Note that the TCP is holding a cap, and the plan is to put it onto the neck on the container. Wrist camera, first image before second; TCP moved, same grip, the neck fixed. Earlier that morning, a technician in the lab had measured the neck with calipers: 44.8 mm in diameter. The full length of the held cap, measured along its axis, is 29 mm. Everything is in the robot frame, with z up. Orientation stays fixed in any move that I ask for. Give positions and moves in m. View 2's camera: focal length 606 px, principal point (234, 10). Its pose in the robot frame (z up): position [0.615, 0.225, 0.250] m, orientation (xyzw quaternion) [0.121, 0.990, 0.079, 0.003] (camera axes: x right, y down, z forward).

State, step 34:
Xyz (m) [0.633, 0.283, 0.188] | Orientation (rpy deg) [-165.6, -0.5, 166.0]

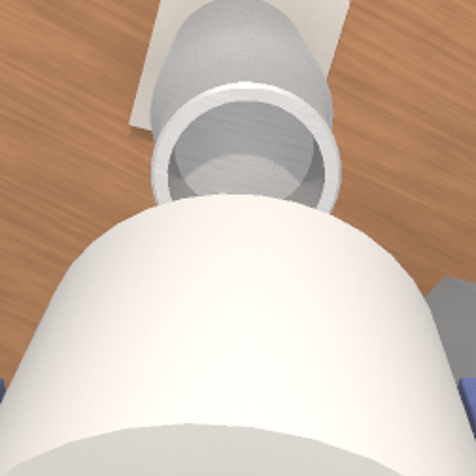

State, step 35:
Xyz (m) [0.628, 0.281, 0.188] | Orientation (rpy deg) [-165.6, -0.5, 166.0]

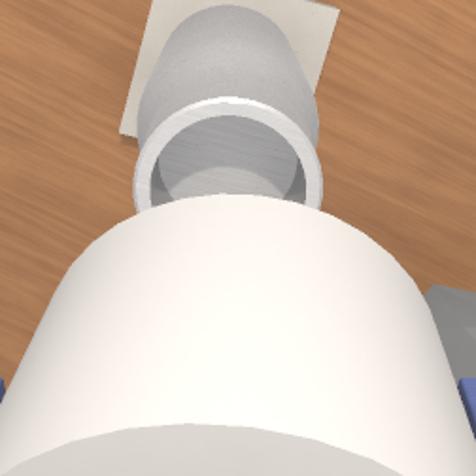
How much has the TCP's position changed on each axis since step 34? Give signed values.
[-0.005, -0.002, 0.000]
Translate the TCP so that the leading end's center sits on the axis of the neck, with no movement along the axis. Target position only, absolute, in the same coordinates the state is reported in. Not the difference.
[0.631, 0.287, 0.188]
